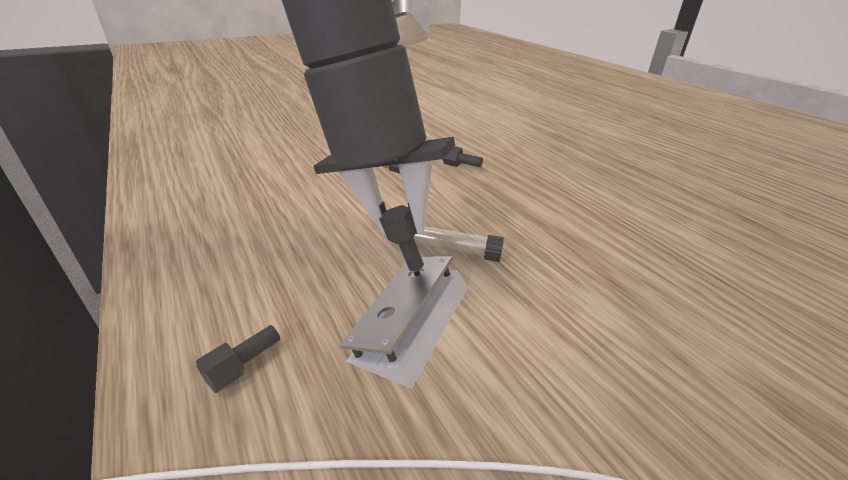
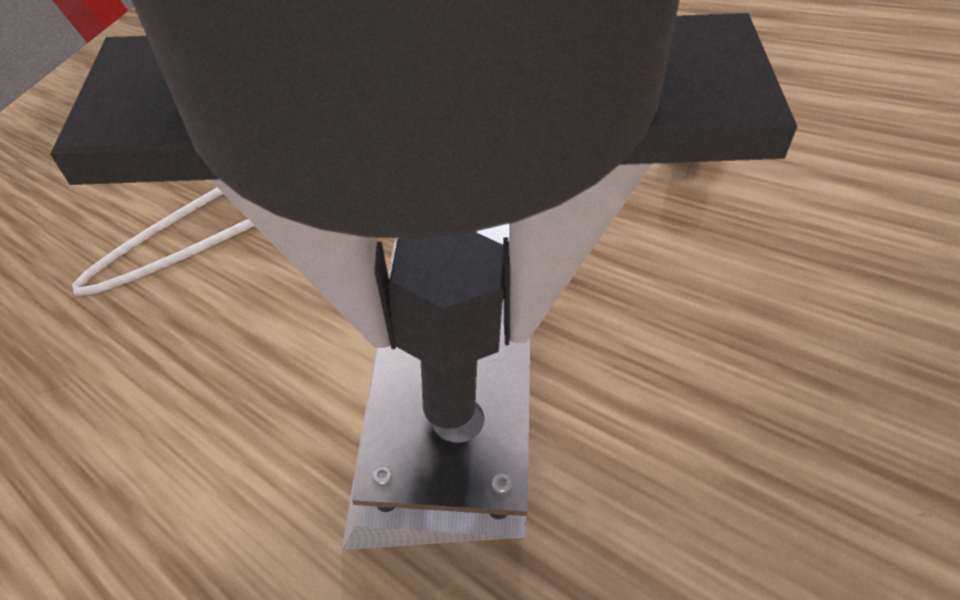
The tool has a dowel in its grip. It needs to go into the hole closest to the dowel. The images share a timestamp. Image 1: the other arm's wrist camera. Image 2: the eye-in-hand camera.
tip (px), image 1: (416,266)
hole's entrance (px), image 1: (416,272)
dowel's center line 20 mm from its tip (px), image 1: (406,242)
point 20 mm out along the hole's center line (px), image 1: (407,248)
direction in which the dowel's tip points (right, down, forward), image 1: [0.31, 0.82, 0.48]
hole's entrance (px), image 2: (457,418)
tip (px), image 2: (449,406)
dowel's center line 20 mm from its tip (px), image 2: (448,348)
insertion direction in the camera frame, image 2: [-0.03, 0.62, 0.78]
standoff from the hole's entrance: 5 mm
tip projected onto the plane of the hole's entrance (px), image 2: (449,418)
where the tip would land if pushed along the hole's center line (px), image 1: (418,272)

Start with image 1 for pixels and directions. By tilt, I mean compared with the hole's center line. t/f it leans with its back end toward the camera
true

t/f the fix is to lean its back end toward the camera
false

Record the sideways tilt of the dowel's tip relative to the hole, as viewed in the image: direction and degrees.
Right, 2°

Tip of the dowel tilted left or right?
Right

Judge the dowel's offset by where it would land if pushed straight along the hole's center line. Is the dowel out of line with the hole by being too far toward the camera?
Yes

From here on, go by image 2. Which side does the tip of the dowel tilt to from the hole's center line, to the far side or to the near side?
near side

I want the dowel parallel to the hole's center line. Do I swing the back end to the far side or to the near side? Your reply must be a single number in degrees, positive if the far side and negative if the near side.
-4
